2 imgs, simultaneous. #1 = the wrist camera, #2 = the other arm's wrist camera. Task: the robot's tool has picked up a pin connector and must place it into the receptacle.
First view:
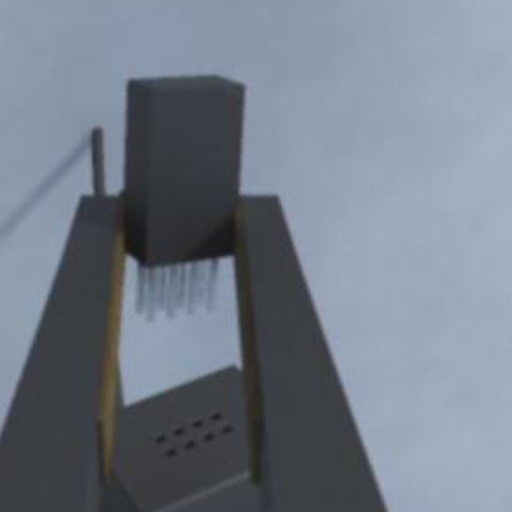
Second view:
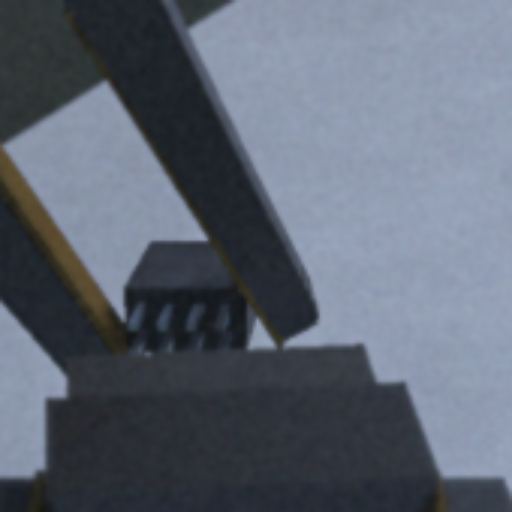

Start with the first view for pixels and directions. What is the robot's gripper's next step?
Tilt the pin connector's back end 4° left and 14° towards the camera, pivoting on its tip. Shift the pin connector 1.7 mm right and 0.9 mm away from the camera. Then slide it straight in.
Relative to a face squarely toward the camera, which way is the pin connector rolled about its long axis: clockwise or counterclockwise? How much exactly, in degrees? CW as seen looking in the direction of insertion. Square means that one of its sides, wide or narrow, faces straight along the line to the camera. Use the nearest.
29° counterclockwise
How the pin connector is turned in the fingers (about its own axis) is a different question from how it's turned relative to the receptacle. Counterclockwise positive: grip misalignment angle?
+28°
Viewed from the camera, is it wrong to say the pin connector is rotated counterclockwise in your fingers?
No
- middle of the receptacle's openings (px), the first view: [192, 433]
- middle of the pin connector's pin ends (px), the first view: [175, 311]
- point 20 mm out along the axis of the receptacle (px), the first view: [190, 294]
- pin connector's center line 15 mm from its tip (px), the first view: [181, 181]
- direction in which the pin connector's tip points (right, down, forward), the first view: [-0.04, 0.98, 0.18]
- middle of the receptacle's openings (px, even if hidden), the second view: [216, 447]
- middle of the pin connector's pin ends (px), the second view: [176, 341]
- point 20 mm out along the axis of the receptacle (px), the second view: [197, 332]
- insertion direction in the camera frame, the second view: [0.09, 0.47, -0.88]
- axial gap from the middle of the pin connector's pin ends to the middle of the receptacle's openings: 18.3 mm
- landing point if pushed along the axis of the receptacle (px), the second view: [191, 448]
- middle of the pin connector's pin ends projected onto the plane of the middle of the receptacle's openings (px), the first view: [178, 439]
